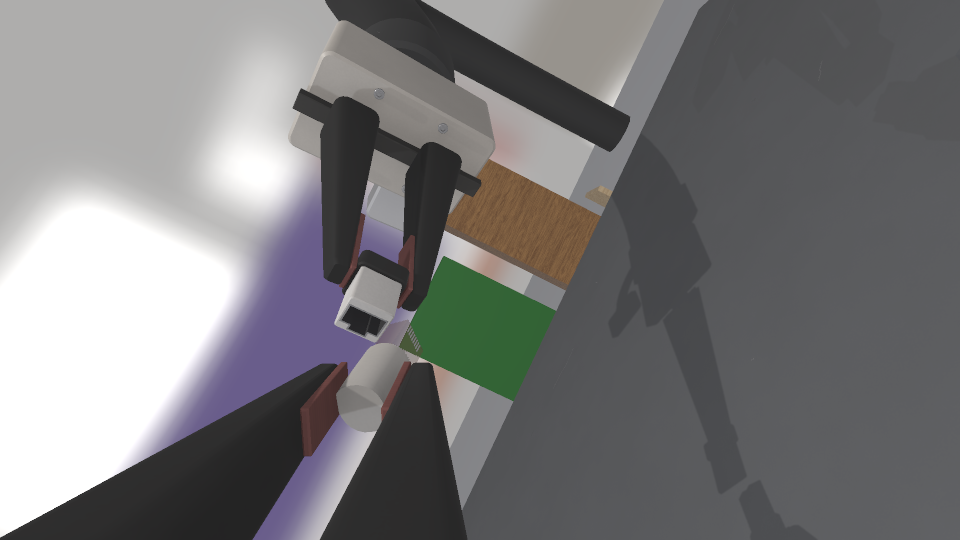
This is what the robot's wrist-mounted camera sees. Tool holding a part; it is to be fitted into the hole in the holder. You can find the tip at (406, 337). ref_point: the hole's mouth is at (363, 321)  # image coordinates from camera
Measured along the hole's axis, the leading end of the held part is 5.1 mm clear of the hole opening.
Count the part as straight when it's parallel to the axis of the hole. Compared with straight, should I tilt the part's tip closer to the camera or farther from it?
Closer to the camera.
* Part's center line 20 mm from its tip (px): (383, 374)
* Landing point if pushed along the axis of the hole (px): (409, 326)

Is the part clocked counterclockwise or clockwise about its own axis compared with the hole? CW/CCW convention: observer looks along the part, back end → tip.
Clockwise

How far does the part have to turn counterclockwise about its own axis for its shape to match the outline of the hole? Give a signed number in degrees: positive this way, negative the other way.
+35

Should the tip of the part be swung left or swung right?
It should be swung left.

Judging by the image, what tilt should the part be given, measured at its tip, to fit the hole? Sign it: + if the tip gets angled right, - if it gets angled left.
-13°

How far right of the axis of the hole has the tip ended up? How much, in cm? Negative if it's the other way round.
+1.42

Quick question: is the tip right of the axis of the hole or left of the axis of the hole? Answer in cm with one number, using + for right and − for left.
+1.42
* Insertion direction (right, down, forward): [0.04, -0.60, 0.80]
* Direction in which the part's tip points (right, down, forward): [0.20, -0.39, 0.90]
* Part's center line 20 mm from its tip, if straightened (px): (396, 387)
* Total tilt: 16 deg
